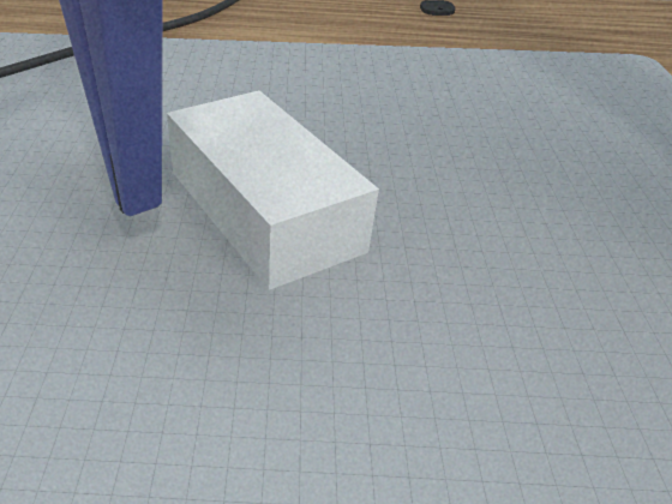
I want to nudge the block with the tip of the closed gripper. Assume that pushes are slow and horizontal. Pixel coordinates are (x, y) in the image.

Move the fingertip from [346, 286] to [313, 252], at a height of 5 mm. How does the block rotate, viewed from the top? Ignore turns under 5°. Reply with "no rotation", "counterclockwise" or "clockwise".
no rotation
